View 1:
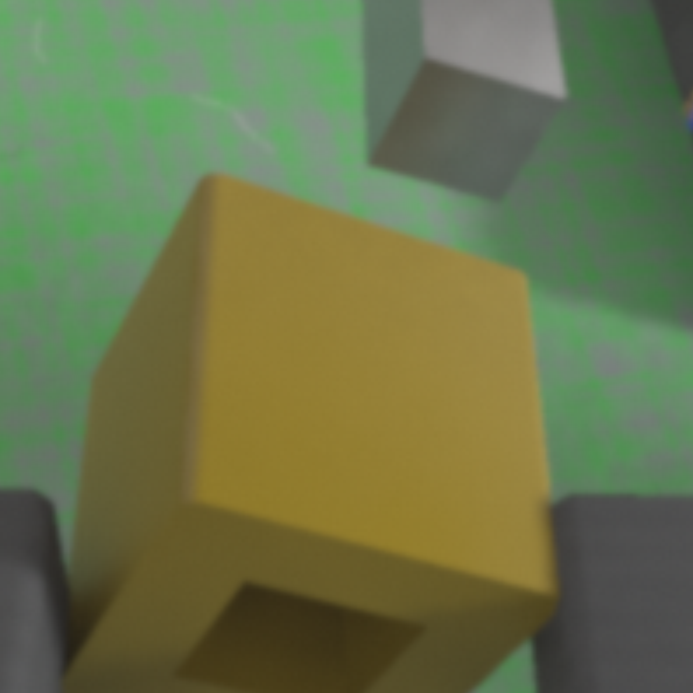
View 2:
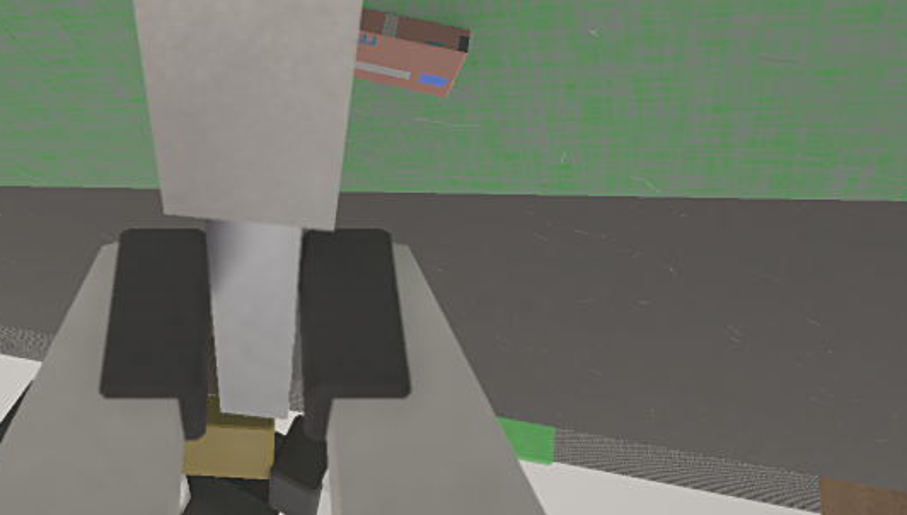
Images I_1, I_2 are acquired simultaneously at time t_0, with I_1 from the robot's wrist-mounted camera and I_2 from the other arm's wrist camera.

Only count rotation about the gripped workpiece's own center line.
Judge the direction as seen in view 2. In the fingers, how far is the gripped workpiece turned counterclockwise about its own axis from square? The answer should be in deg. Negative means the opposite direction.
24
